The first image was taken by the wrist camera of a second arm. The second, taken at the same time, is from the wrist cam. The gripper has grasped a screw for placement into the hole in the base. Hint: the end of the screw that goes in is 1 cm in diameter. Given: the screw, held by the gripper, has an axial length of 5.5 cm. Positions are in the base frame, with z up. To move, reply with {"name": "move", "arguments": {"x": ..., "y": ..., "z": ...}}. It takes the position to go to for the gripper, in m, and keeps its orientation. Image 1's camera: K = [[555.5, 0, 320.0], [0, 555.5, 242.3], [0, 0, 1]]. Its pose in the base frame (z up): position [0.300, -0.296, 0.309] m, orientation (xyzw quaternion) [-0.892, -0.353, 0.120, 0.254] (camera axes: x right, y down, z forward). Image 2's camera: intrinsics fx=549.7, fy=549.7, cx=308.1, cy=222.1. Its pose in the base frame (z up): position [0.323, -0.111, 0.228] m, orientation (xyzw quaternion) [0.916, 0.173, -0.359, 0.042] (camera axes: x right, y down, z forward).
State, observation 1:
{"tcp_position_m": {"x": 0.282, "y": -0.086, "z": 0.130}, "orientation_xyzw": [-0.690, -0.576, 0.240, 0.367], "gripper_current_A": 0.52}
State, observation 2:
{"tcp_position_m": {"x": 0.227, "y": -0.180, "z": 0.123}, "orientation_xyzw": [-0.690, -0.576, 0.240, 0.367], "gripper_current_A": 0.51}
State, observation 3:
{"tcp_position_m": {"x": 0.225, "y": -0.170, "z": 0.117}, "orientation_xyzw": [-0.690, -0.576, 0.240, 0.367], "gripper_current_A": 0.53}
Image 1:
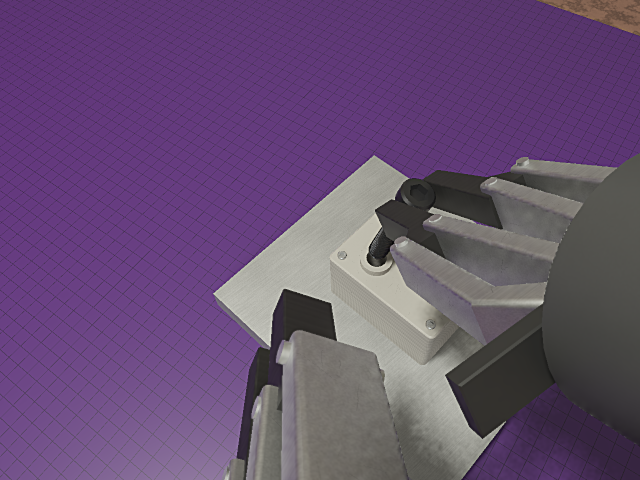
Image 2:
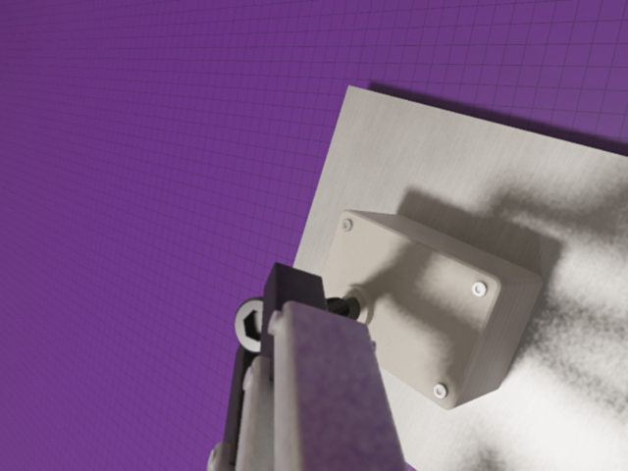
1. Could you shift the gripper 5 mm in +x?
{"name": "move", "arguments": {"x": 0.230, "y": -0.170, "z": 0.117}}
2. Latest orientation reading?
[-0.690, -0.576, 0.240, 0.367]
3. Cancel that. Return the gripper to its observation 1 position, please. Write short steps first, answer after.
Now at {"x": 0.225, "y": -0.170, "z": 0.117}
Move by {"x": 0.057, "y": 0.084, "z": 0.013}
x: 0.225 + 0.057 = 0.282
y: -0.170 + 0.084 = -0.086
z: 0.117 + 0.013 = 0.130
Answer: {"name": "move", "arguments": {"x": 0.282, "y": -0.086, "z": 0.130}}
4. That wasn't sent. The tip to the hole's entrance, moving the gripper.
{"name": "move", "arguments": {"x": 0.225, "y": -0.170, "z": 0.110}}
